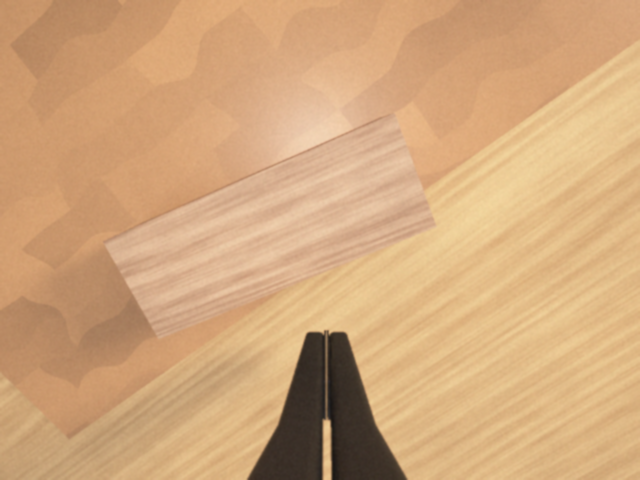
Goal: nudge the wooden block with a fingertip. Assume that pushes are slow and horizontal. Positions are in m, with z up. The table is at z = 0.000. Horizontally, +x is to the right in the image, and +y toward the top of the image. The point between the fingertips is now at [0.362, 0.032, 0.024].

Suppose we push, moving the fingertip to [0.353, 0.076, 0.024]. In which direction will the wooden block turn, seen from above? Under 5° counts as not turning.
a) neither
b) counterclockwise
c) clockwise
b

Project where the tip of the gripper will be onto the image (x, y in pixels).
[301, 233]

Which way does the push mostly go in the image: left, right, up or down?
up
